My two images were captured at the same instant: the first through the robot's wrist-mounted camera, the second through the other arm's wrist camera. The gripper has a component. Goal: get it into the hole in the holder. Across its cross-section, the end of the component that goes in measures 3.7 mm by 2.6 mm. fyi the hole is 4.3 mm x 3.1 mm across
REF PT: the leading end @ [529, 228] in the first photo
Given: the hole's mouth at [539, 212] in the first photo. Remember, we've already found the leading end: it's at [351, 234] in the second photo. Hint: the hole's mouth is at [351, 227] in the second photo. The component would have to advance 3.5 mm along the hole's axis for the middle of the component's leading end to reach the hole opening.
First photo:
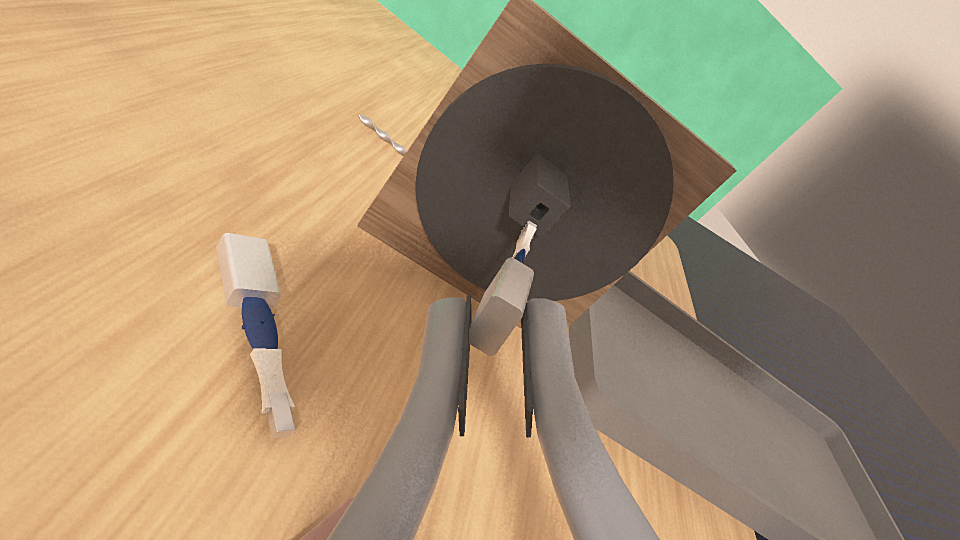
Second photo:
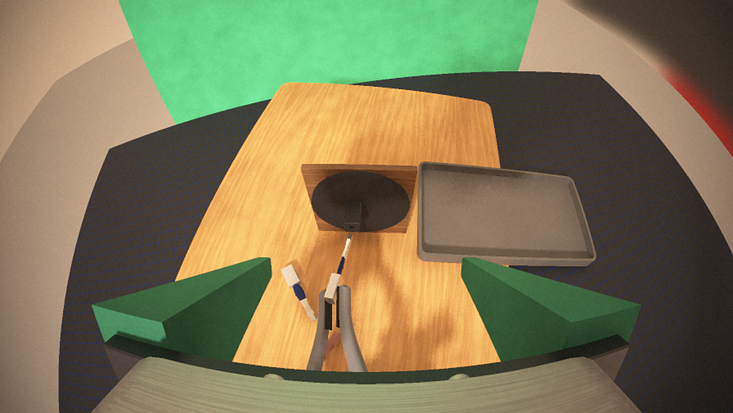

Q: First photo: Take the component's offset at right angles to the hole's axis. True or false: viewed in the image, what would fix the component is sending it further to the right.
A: True

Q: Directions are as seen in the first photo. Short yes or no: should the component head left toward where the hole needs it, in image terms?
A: No
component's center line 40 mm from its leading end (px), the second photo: [334, 286]
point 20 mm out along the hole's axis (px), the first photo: [540, 254]

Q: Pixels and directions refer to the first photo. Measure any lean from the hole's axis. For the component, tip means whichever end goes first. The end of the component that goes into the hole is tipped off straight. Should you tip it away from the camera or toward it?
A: toward

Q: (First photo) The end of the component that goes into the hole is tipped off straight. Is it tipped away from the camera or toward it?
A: away
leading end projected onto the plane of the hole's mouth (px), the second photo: [351, 230]
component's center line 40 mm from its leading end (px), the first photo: [502, 300]

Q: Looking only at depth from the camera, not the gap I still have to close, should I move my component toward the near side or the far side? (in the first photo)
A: Toward the near side.

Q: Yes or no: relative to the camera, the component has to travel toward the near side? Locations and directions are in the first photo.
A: Yes
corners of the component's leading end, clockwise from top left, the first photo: [528, 219], [537, 225], [529, 237], [520, 232]

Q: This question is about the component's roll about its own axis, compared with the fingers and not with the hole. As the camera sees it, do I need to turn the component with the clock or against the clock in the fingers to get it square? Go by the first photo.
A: against

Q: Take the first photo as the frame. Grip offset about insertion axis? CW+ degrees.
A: +29.7°

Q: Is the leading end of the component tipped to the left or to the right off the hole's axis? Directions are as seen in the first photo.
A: right
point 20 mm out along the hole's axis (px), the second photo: [349, 254]
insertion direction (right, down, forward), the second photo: [0.05, -0.83, 0.56]

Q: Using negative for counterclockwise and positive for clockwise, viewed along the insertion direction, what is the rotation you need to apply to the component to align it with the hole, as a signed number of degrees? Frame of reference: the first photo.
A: +7.4°

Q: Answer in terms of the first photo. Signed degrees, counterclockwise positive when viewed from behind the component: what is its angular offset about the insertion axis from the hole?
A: +7.4
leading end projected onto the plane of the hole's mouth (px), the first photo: [529, 222]
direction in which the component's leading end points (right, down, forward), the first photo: [0.20, -0.39, 0.90]

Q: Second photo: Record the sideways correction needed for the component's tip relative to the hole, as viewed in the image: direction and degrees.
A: Left, 11.4°

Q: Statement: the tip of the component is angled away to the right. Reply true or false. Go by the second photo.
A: true
